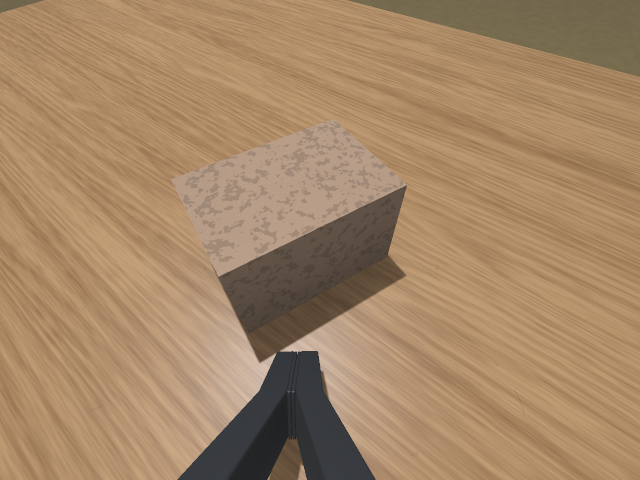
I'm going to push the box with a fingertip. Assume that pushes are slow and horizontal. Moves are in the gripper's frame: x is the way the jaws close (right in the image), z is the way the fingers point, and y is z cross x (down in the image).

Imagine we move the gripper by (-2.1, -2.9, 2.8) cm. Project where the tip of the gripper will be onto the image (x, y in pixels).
(254, 277)

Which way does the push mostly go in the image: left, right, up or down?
up

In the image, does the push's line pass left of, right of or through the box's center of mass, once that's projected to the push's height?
Left of it

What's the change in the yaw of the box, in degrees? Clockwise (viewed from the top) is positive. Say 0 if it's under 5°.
26

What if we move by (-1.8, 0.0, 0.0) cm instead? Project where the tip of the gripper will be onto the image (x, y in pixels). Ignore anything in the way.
(251, 371)
